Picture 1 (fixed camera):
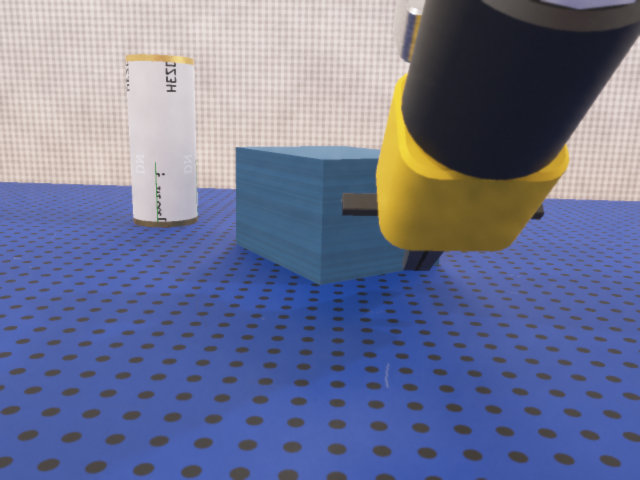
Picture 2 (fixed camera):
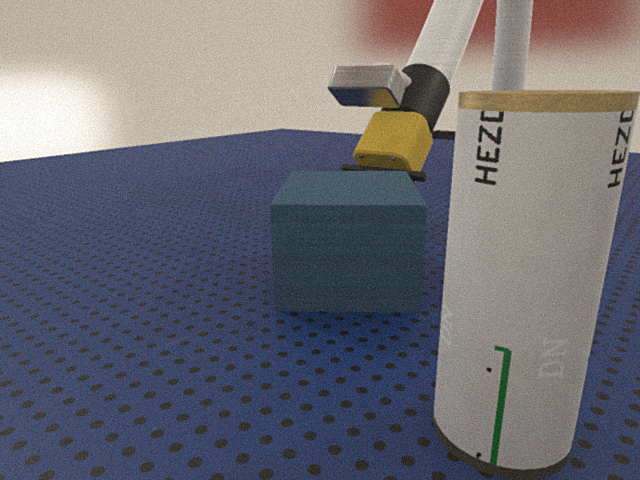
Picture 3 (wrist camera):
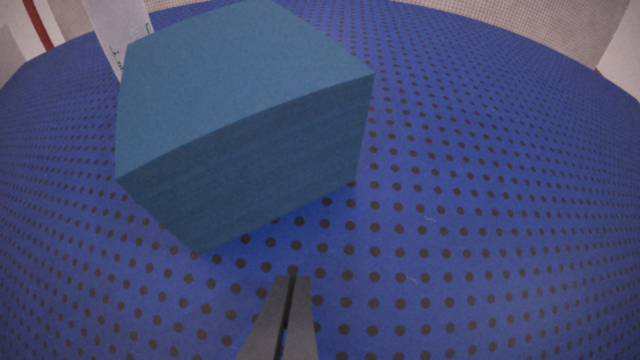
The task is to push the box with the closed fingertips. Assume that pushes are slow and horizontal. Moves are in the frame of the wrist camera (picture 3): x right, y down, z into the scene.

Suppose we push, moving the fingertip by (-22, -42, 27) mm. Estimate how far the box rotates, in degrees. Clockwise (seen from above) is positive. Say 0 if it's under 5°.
0
